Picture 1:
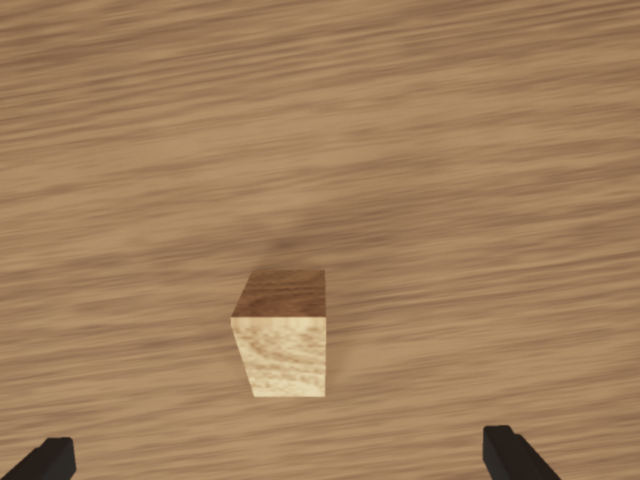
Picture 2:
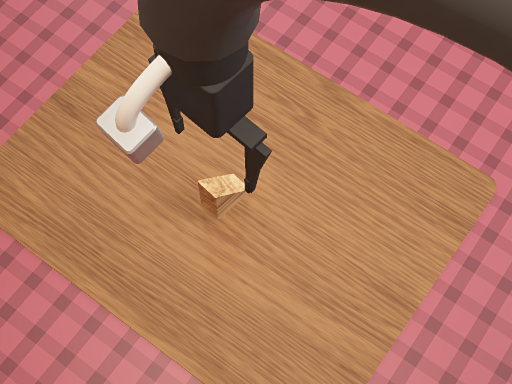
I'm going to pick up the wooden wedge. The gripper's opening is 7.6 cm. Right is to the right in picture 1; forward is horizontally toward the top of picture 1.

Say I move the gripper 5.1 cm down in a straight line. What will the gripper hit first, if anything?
Nothing
